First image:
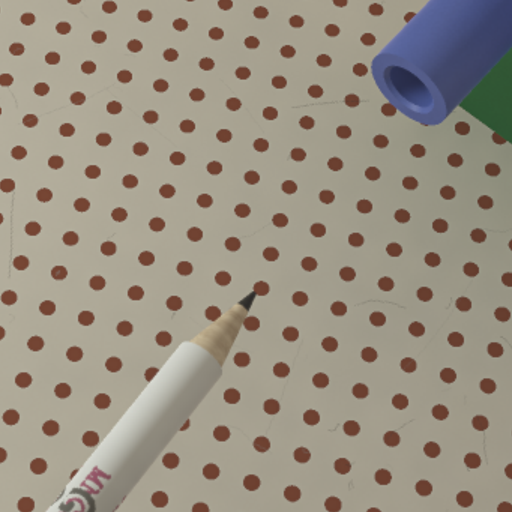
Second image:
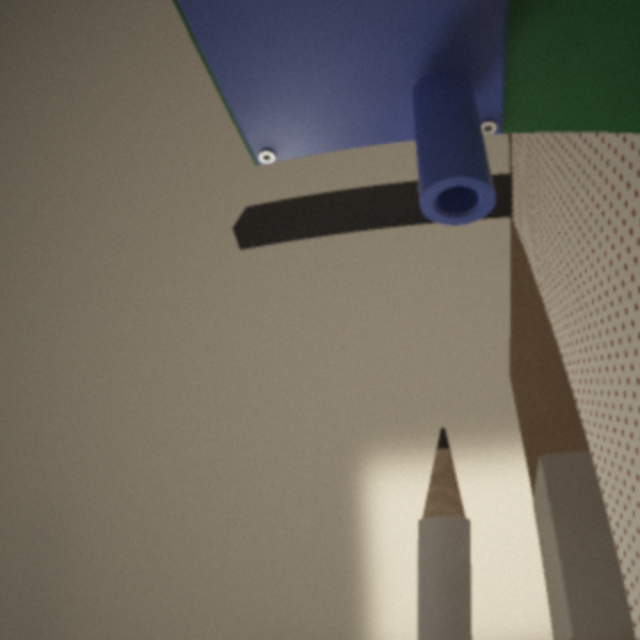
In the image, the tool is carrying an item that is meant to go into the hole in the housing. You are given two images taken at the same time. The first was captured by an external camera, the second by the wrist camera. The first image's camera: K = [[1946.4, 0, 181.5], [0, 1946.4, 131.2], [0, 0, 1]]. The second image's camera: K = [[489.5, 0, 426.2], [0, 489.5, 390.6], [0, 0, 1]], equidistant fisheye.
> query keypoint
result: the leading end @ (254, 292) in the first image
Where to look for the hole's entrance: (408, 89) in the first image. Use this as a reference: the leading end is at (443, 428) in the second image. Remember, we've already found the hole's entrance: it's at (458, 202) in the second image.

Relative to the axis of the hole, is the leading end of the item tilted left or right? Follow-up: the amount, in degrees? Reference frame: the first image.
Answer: 4 degrees left

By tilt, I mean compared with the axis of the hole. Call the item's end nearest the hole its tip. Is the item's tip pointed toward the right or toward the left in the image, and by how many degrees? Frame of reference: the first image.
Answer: Toward the left, 4°

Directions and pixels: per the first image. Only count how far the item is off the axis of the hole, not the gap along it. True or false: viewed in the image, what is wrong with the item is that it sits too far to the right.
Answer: True

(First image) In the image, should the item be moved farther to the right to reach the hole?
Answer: No

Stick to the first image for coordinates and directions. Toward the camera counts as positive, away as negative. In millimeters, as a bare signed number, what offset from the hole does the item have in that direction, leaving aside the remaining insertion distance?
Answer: 9.9

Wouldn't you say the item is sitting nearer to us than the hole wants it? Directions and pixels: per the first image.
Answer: Yes

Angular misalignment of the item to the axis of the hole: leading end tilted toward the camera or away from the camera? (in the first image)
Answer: away

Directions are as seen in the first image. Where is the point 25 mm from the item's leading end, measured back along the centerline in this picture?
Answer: (179, 386)

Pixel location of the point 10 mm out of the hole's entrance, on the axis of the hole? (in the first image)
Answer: (379, 120)

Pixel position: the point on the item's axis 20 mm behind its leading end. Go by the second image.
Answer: (444, 531)

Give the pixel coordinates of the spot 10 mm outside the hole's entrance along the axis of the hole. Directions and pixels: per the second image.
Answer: (461, 232)

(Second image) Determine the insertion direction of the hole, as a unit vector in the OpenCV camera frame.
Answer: [-0.06, -0.95, 0.32]

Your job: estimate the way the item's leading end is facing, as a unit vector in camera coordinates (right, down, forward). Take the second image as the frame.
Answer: [0.00, -0.92, 0.40]

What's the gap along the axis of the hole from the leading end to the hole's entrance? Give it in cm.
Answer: 6.13 cm

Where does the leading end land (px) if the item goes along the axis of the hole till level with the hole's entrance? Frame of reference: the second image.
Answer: (423, 186)

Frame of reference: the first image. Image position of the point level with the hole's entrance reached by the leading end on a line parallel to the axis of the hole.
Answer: (443, 90)
